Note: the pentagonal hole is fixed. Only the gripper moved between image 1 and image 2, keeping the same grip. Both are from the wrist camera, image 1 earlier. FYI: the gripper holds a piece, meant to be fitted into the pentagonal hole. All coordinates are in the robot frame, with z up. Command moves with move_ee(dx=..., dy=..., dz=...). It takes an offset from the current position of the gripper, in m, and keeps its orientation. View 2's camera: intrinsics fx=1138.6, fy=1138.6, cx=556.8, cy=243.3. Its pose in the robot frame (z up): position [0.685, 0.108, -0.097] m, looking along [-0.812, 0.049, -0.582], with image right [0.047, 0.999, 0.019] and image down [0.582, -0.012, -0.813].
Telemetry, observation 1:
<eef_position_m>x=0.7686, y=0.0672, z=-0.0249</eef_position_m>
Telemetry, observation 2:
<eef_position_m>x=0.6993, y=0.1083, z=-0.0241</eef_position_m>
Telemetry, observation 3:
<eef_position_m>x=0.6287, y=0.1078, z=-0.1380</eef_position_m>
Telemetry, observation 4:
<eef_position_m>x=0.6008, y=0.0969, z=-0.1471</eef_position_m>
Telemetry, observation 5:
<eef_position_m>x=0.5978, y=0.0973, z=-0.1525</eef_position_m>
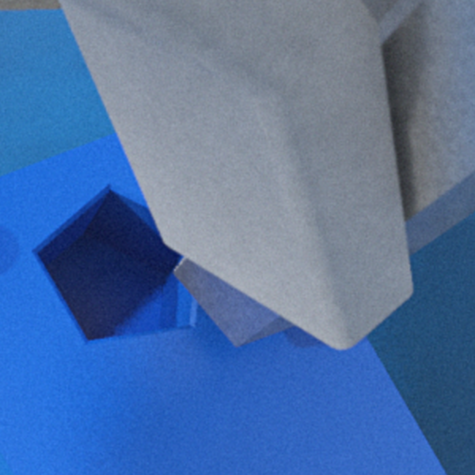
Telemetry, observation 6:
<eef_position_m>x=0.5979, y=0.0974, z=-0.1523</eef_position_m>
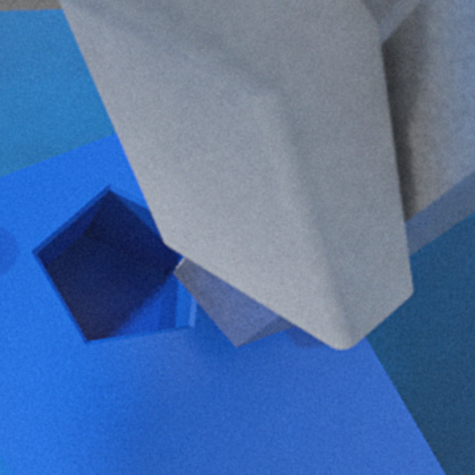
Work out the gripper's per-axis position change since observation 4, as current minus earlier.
x=-0.0029, y=0.0005, z=-0.0052

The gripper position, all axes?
x=0.5979, y=0.0974, z=-0.1523
